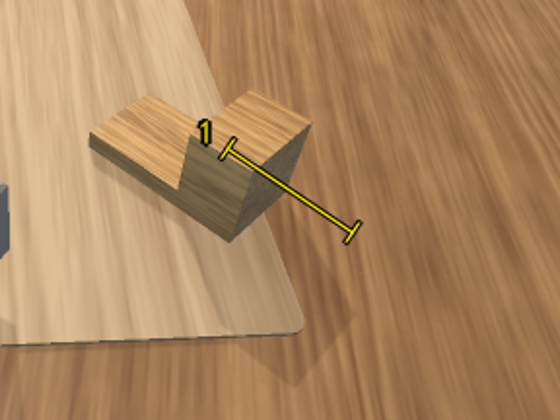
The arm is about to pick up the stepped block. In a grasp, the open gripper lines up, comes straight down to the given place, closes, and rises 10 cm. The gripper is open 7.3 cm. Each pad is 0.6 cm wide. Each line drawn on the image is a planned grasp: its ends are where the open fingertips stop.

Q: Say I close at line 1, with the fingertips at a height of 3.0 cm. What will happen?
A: A finger hits the stepped block on the way in.
